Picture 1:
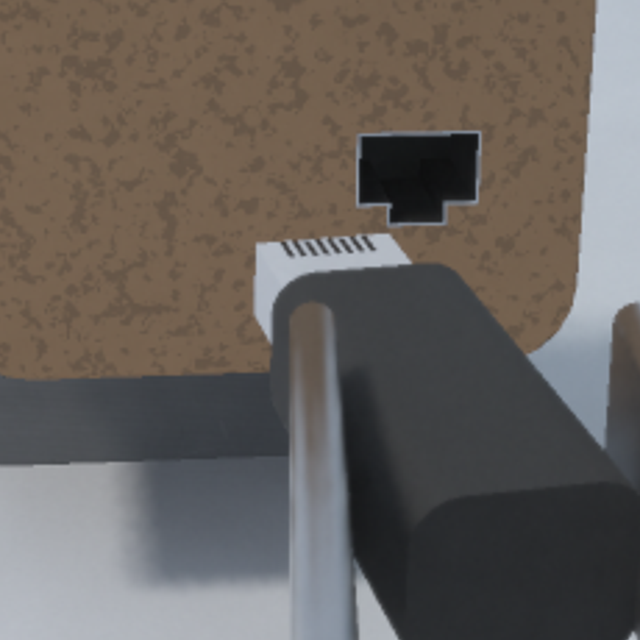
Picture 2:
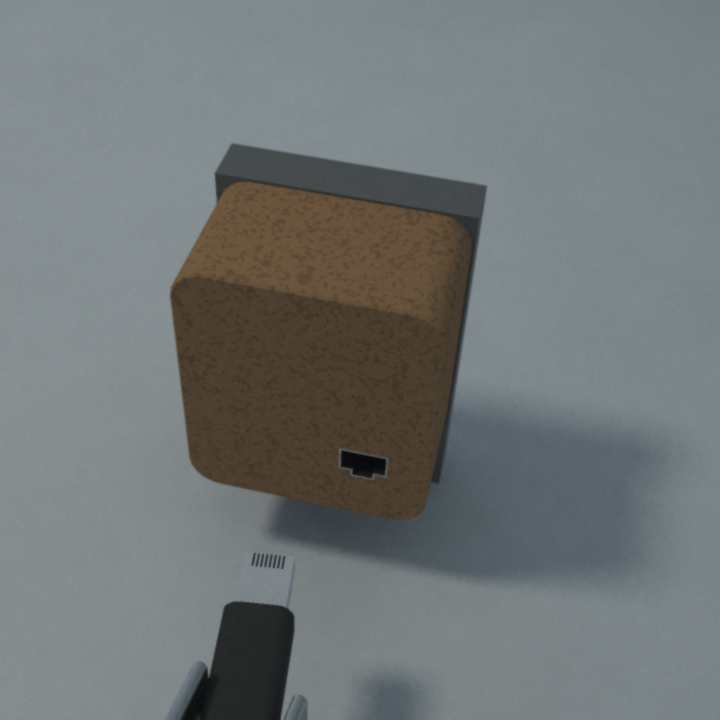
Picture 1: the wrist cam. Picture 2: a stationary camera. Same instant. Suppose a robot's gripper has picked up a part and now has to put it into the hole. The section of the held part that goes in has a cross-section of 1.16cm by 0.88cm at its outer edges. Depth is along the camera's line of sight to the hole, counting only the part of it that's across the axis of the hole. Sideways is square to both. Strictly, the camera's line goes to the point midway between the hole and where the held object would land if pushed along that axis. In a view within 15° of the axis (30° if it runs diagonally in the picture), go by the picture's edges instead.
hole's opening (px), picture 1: (418, 168)
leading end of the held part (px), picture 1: (321, 273)
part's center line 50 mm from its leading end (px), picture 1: (510, 557)
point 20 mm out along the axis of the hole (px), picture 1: (453, 232)
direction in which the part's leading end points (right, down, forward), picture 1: [-0.23, -0.43, 0.88]
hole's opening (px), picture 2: (363, 462)
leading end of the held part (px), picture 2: (270, 560)
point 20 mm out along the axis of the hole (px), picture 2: (345, 524)
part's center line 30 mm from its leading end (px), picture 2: (248, 679)
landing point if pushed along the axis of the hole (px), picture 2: (309, 446)
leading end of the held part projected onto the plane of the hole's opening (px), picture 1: (277, 150)
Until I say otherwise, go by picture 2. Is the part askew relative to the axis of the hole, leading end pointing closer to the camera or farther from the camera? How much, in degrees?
0 degrees
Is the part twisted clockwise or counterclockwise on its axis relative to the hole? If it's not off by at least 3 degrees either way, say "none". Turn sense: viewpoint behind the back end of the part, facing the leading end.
none
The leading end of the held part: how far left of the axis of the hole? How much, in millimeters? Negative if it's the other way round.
+14.6
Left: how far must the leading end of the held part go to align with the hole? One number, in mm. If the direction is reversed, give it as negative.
-14.6
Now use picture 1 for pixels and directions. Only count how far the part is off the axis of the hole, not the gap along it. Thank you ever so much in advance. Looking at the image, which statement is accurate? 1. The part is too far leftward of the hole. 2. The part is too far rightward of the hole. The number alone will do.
1
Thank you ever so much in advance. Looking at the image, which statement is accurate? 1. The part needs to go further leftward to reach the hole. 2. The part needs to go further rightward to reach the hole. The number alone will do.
2
